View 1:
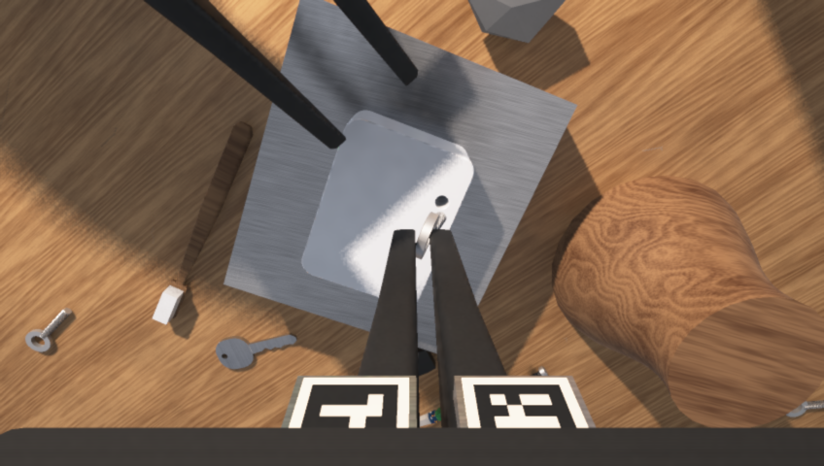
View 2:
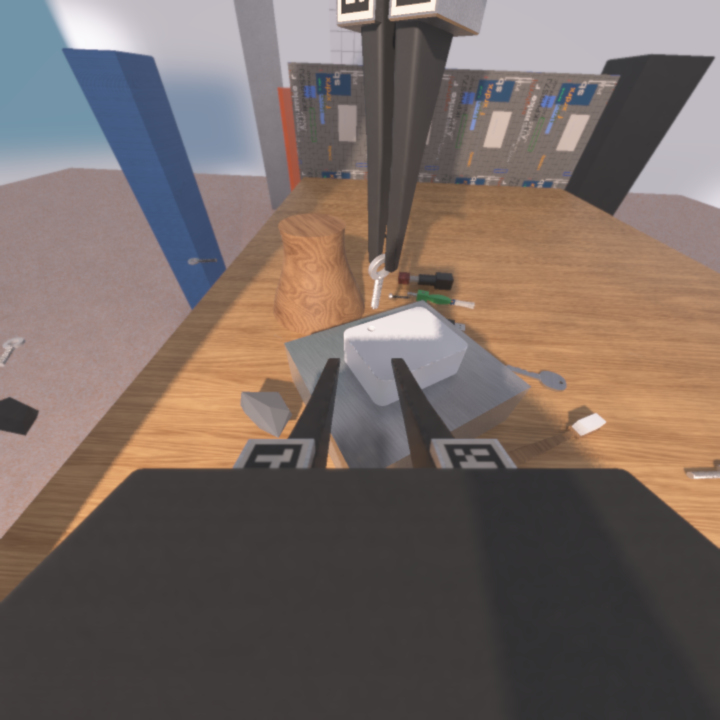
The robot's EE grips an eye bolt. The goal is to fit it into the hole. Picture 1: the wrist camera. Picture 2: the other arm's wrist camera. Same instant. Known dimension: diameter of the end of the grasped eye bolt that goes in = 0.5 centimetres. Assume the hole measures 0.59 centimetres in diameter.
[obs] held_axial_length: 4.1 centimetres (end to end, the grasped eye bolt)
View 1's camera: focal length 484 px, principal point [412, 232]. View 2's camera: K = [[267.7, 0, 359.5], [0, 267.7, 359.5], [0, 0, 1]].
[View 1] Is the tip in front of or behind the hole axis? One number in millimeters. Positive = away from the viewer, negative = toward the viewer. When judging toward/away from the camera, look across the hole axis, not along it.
-0.7

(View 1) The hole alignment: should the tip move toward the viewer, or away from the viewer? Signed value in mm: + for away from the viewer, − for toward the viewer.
0.7

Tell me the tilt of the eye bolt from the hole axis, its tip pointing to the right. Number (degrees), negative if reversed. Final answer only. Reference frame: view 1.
9

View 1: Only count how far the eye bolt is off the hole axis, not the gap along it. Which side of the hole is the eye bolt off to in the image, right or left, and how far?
Left, 1.7 mm

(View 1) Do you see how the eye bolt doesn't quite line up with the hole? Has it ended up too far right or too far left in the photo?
It's ended up too far left.

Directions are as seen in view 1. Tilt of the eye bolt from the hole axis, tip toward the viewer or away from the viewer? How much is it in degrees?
away, 11°

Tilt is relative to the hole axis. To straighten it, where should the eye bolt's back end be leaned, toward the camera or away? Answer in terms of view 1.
It should be leaned away from the camera.

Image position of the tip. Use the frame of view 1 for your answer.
[440, 217]

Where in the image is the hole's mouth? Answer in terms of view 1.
[442, 202]

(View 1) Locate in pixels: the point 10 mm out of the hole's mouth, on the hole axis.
[443, 209]

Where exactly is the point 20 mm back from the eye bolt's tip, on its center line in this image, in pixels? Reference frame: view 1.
[432, 227]

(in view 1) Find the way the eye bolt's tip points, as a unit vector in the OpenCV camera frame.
[0.19, -0.20, 0.96]

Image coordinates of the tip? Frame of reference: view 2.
[374, 306]

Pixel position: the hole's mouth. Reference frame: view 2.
[371, 328]

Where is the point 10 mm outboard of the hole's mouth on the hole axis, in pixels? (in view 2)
[372, 317]

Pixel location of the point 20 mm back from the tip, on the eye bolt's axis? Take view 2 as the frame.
[378, 284]

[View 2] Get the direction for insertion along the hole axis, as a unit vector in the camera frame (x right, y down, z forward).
[-0.03, 0.70, 0.71]

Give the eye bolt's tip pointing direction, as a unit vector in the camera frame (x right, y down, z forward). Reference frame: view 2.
[-0.07, 0.50, 0.86]

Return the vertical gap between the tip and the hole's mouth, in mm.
20.8 mm

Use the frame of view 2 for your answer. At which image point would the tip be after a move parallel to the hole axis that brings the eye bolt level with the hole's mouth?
[372, 329]

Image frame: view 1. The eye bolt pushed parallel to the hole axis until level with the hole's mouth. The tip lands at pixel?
[437, 201]

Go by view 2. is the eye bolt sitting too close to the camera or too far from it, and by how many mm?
too close to the camera, 1.4 mm

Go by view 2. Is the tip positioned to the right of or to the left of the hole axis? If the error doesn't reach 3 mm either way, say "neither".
neither

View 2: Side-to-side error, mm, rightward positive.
1.2 mm
